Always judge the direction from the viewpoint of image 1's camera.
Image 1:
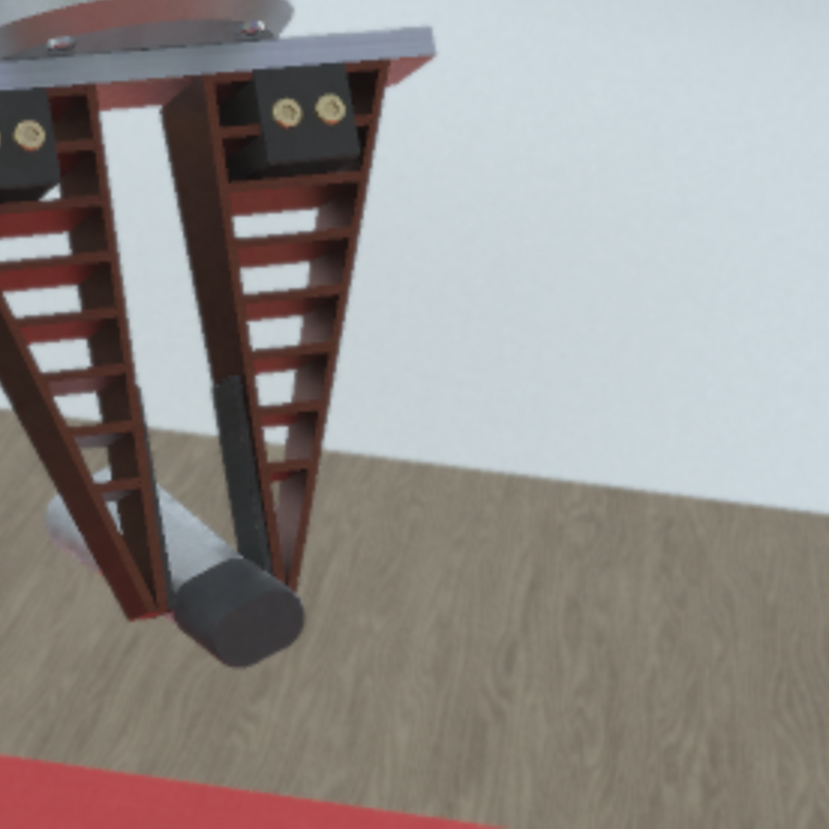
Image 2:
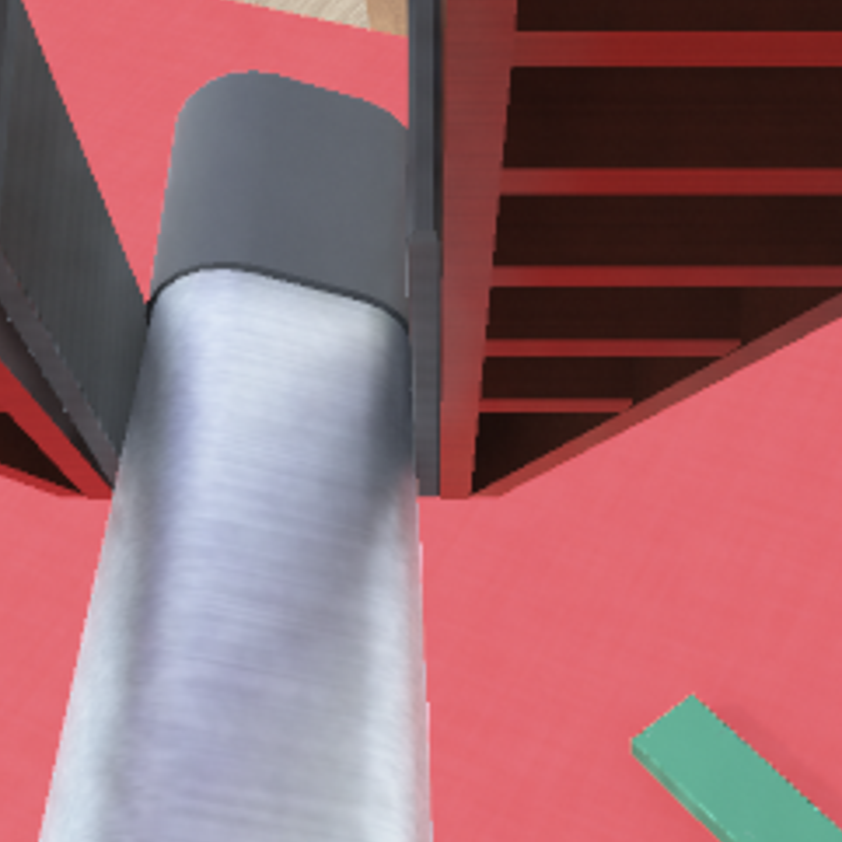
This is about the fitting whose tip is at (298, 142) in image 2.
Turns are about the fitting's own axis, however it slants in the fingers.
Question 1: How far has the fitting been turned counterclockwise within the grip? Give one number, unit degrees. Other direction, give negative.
20.3

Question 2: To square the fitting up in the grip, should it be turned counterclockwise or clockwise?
clockwise
